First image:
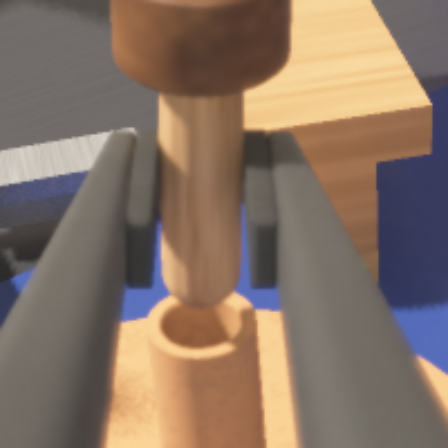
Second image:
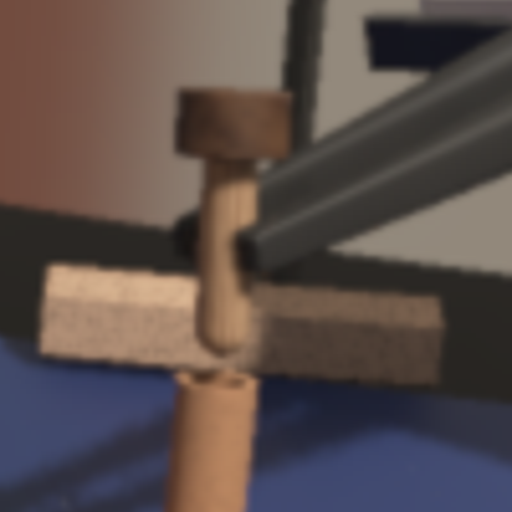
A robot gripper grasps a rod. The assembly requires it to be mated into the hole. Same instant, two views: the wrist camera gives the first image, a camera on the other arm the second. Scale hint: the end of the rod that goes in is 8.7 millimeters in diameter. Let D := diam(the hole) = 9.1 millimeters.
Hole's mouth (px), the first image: (201, 321)
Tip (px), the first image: (201, 299)
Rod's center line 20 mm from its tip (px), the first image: (201, 149)
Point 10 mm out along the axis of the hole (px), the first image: (194, 250)
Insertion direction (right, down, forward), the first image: [0.08, 0.83, 0.55]
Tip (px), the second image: (220, 356)
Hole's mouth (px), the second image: (217, 379)
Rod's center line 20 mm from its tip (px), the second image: (227, 229)
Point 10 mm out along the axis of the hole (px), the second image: (223, 318)
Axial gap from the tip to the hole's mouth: 3.7 mm
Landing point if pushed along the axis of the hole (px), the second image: (218, 378)
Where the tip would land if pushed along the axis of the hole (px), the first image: (204, 325)
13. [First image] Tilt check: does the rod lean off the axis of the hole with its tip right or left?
Left
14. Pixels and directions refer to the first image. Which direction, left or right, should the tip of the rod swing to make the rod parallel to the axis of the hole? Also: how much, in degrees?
4° right
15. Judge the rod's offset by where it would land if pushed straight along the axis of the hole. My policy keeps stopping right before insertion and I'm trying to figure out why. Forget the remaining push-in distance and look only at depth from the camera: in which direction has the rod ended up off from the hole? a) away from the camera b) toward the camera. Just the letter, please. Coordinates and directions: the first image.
b
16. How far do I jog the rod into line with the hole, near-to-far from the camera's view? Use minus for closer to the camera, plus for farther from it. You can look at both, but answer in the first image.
+0.6 mm
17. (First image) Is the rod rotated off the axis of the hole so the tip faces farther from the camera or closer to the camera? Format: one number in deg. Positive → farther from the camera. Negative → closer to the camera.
+1
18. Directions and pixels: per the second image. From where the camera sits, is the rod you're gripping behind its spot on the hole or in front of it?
Behind
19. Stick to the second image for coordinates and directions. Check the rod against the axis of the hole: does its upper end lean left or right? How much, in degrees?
3° left
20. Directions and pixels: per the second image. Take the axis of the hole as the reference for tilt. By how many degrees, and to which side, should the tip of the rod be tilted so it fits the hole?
3° to the left
